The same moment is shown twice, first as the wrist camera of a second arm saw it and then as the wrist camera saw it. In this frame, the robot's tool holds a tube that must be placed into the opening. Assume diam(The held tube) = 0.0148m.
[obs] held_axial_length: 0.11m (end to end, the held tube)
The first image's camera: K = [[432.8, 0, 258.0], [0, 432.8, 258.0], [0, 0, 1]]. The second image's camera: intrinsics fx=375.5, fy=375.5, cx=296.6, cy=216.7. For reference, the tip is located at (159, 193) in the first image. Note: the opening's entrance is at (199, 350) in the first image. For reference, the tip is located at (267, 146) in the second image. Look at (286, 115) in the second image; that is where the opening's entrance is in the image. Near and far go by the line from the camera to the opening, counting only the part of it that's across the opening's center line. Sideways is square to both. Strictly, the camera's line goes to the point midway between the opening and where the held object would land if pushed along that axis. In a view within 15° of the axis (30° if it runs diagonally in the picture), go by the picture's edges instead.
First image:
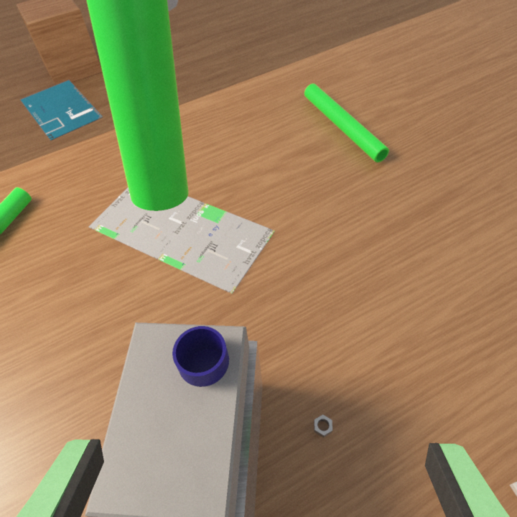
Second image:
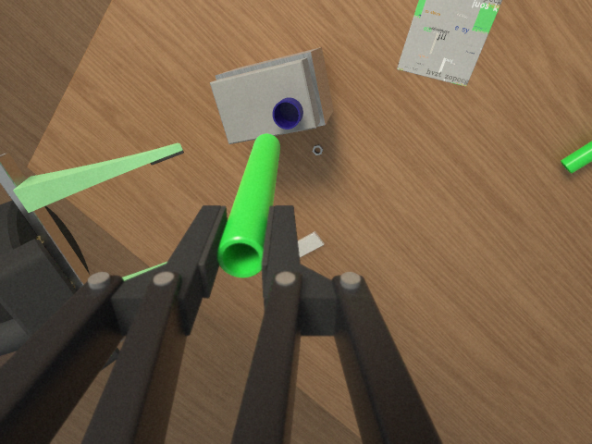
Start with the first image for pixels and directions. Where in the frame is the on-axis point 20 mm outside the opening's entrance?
(190, 326)

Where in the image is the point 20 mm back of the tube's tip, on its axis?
(147, 120)

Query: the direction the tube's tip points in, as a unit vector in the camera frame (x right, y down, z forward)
[-0.02, 0.73, 0.68]

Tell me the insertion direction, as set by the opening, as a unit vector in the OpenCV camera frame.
[0.05, 0.59, 0.81]

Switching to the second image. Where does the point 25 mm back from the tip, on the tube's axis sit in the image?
(263, 161)

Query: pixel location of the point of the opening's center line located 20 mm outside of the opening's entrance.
(279, 121)

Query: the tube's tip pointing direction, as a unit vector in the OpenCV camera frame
[0.00, -0.47, 0.88]

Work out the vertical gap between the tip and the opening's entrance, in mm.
80

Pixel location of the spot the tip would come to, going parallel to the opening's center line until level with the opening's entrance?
(296, 115)

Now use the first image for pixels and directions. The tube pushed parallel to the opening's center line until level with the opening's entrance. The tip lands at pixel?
(205, 333)

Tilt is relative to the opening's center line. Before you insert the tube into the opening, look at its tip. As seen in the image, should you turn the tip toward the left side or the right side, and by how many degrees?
The right side, 8 degrees

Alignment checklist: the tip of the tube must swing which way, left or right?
right

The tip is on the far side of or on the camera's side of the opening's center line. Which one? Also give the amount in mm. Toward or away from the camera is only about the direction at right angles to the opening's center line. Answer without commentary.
6 mm to the far side

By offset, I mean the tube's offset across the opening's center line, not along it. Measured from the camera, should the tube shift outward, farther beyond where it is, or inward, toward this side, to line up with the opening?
Inward

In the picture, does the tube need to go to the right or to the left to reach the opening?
It needs to go to the left.

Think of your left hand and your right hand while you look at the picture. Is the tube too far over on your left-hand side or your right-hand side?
It's too far over on the right-hand side.

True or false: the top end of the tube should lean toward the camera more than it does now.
True

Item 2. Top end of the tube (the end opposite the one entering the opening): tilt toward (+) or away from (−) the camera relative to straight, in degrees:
-9°

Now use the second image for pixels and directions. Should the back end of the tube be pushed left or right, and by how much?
Left, 12°

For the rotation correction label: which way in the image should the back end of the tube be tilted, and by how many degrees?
Left, 12°
